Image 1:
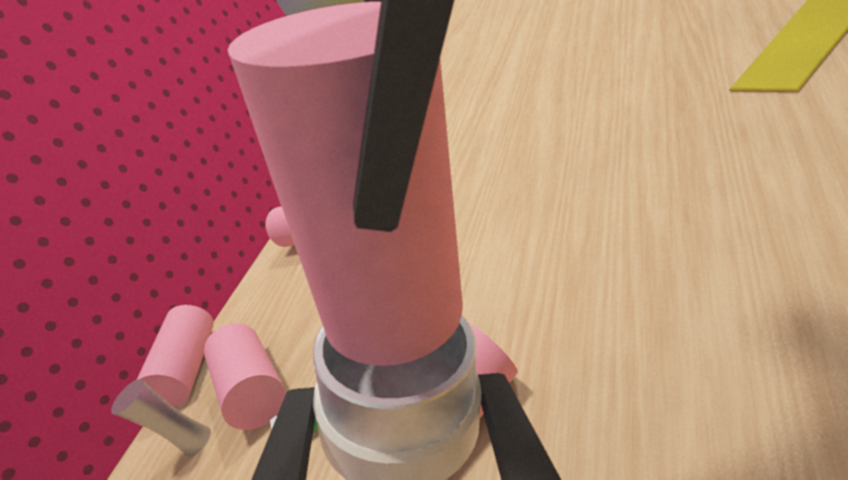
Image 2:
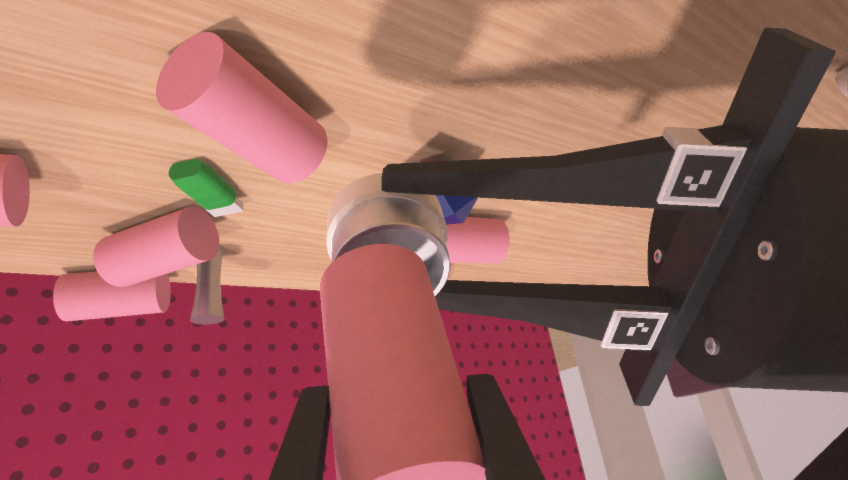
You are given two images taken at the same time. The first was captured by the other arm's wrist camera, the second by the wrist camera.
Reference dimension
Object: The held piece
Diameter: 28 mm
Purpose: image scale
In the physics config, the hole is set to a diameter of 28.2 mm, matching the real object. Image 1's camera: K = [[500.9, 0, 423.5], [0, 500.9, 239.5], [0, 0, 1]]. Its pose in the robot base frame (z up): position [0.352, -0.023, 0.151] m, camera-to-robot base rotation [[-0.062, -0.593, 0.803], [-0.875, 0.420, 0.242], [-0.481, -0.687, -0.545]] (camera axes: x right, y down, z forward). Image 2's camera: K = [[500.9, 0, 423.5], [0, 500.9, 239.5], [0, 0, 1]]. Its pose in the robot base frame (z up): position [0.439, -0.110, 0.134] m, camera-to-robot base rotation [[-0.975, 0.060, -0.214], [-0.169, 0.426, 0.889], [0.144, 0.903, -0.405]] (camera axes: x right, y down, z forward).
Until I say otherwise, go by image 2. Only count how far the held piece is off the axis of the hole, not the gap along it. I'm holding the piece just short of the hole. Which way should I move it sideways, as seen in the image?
Right.

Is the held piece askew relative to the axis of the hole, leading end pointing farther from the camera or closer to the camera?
Closer

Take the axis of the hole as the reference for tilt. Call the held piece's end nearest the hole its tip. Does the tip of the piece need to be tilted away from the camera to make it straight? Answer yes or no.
yes

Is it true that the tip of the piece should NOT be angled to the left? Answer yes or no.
yes
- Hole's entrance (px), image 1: [394, 341]
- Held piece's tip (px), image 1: [393, 308]
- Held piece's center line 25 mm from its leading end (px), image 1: [370, 204]
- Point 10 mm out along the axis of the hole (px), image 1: [392, 301]
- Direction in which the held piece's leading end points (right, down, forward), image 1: [0.11, 0.79, 0.61]
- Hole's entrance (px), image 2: [391, 272]
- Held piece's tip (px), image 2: [374, 283]
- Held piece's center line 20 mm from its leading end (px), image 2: [387, 347]
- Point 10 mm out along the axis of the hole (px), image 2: [395, 297]
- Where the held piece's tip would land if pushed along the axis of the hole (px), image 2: [373, 272]
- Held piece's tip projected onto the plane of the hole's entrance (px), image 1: [393, 324]
